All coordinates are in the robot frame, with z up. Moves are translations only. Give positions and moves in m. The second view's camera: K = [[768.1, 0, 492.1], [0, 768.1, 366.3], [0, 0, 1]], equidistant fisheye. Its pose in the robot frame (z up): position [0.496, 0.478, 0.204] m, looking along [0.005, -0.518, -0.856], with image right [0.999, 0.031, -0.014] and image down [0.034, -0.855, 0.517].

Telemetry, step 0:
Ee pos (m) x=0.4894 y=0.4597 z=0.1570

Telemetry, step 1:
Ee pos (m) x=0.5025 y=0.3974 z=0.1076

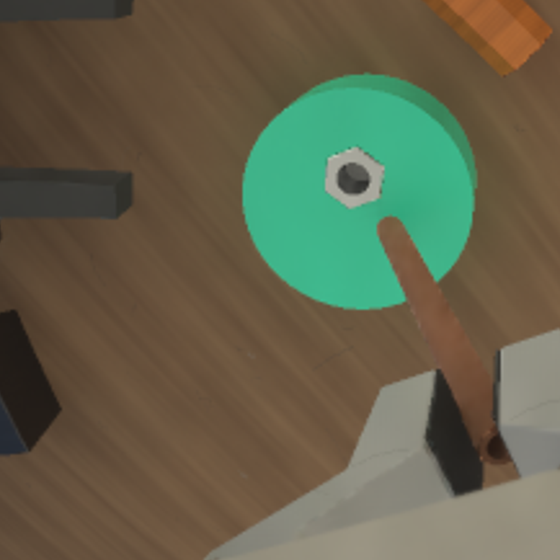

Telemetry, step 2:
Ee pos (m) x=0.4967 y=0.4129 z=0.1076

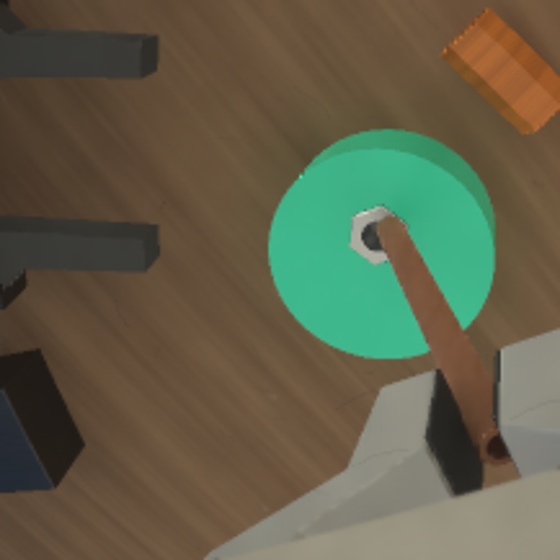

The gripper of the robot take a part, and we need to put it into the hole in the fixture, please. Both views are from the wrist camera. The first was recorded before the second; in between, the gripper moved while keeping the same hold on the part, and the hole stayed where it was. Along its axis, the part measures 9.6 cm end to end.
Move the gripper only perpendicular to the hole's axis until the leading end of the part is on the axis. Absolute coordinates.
x=0.4931 y=0.4098 z=0.1076

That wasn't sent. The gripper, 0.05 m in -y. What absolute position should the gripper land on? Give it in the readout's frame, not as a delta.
x=0.4967 y=0.3629 z=0.1076

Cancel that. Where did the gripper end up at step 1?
x=0.5025 y=0.3974 z=0.1076
